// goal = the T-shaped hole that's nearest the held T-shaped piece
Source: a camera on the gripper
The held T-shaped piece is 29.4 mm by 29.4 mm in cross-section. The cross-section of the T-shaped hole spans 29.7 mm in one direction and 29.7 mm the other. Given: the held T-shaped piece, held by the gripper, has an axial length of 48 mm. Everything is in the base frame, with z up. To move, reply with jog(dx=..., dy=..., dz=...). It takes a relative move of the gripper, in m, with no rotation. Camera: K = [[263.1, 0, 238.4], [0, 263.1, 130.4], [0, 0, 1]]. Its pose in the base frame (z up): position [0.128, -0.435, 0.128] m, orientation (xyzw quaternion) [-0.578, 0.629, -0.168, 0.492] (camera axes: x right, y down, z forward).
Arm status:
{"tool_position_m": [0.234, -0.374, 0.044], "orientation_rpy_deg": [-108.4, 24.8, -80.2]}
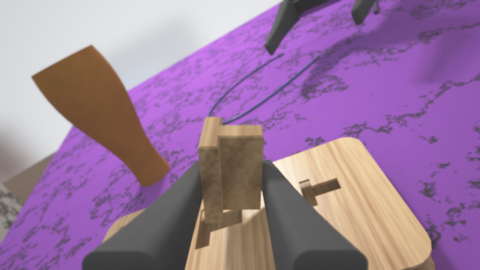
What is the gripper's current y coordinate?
-0.374
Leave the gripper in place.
jog(dx=0.000, dy=0.000, dz=0.000)
